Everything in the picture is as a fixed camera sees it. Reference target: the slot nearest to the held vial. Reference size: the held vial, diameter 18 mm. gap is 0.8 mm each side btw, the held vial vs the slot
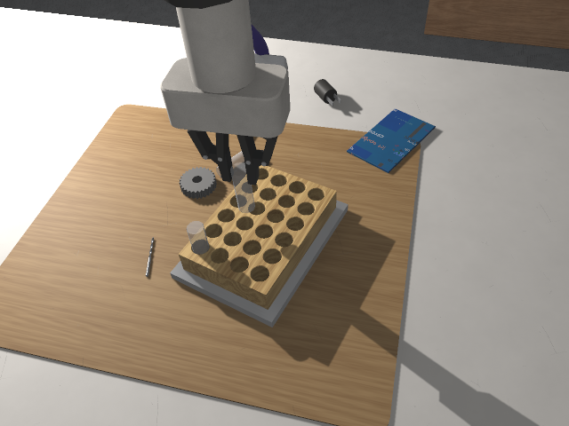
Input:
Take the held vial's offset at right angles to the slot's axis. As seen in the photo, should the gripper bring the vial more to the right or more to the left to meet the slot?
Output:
It should bring it more to the left.
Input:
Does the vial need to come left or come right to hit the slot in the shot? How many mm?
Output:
Left, 4.5 mm
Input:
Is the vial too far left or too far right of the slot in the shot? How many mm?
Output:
Right, 4.5 mm
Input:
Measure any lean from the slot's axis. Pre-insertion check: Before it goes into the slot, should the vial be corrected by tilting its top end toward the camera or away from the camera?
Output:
Its top end should be tilted 2.3° away from the camera.
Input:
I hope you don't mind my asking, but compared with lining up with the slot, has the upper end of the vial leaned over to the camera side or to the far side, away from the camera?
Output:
Camera side
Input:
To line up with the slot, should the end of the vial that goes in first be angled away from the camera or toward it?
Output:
toward
